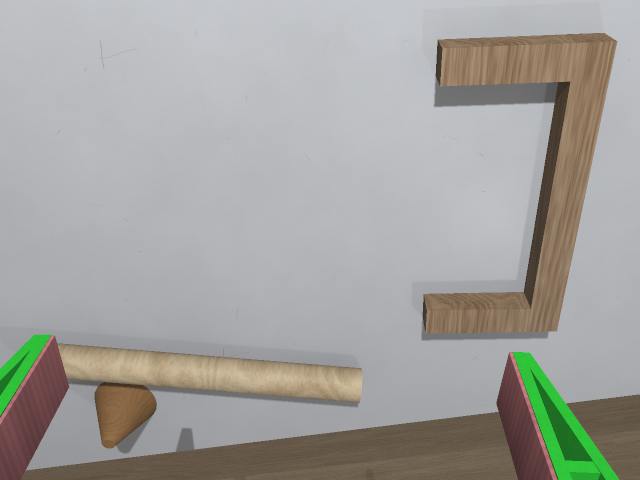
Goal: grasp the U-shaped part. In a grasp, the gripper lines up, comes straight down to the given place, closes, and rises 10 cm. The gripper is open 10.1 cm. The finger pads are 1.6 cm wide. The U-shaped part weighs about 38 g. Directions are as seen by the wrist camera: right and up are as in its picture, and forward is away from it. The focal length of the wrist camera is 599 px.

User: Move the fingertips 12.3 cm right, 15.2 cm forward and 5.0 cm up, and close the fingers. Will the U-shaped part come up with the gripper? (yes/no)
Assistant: yes

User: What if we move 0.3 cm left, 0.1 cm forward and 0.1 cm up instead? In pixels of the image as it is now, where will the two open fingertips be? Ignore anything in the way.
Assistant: (51, 358) and (489, 374)
